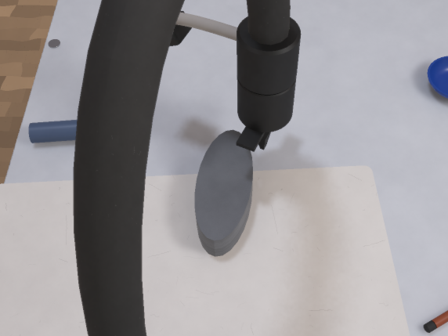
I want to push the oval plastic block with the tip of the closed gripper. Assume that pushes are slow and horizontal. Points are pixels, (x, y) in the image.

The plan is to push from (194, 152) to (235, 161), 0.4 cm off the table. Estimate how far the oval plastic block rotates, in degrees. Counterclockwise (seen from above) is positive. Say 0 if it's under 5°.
-22
